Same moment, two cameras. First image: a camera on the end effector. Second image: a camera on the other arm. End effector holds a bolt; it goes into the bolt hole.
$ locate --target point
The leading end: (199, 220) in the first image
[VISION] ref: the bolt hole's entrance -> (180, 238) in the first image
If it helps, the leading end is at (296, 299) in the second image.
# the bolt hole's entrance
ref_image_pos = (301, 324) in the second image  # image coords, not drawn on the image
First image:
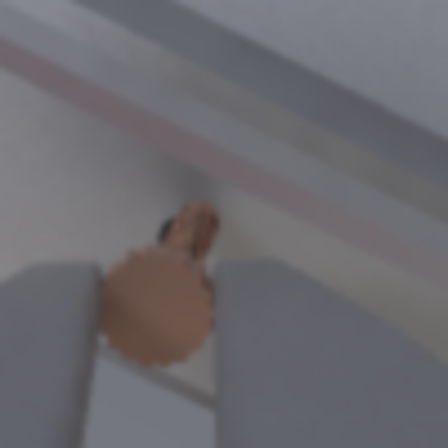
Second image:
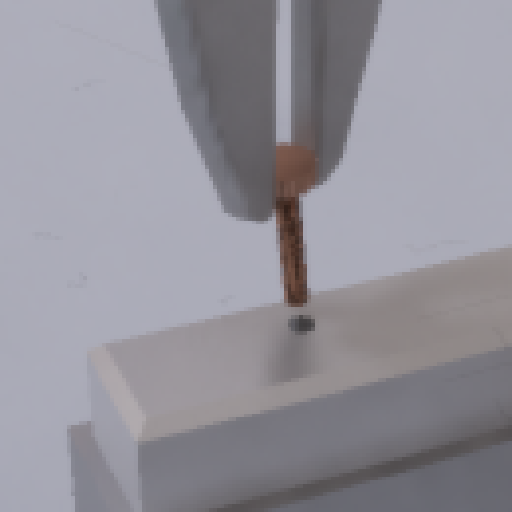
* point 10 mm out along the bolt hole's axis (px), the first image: (179, 279)
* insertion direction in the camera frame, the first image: [0.09, -0.11, 0.99]
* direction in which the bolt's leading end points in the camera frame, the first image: [0.22, -0.12, 0.97]
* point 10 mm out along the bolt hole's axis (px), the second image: (301, 251)
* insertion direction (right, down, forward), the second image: [-0.04, 0.87, 0.49]
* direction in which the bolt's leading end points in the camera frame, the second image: [0.03, 0.81, 0.59]
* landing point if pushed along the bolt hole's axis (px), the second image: (296, 313)
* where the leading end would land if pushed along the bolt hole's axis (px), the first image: (199, 213)

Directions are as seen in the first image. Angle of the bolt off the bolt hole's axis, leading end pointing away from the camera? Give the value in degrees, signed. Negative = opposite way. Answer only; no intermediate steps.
-1

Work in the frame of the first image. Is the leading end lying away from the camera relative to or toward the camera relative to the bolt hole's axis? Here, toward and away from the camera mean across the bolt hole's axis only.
toward

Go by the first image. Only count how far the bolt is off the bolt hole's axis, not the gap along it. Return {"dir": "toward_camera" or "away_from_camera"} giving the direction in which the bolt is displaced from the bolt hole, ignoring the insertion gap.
{"dir": "toward_camera"}

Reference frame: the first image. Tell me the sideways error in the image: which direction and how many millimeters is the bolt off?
Right, 1.3 mm

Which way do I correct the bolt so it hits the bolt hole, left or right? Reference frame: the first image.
left
